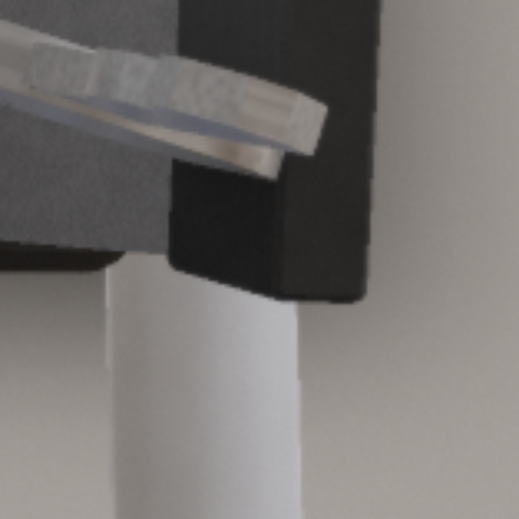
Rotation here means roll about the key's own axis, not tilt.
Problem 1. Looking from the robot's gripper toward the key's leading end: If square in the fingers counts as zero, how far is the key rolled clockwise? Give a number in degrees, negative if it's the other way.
-15.6
